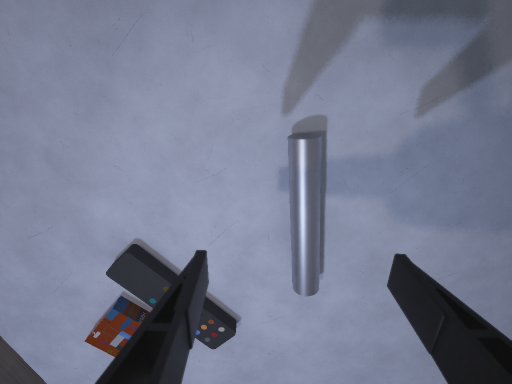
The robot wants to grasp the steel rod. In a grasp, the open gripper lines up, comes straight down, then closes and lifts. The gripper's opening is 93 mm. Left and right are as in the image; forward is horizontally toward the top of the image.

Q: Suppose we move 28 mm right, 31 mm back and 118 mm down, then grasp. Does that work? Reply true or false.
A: true

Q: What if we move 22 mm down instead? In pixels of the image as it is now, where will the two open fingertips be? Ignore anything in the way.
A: (214, 242) and (373, 245)

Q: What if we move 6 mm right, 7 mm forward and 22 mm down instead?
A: (224, 231) and (385, 234)
